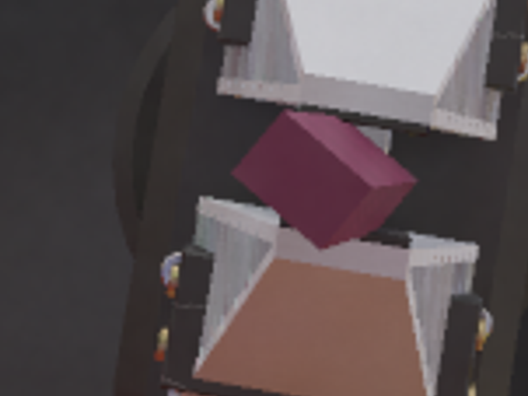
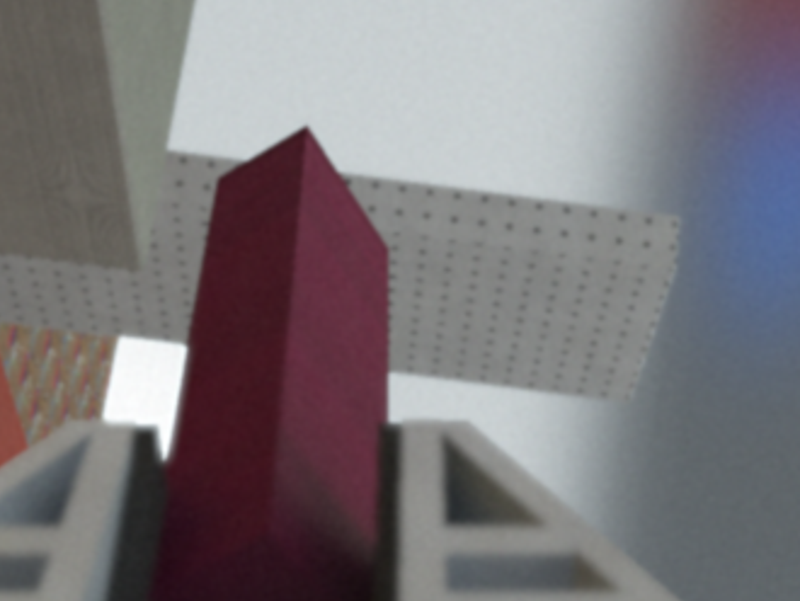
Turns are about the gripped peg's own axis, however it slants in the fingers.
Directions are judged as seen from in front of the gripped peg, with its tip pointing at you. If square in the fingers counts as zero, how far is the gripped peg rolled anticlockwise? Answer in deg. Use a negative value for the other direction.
-31
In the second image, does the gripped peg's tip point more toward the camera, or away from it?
Away
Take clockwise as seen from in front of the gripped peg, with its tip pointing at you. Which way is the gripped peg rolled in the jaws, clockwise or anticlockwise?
Clockwise
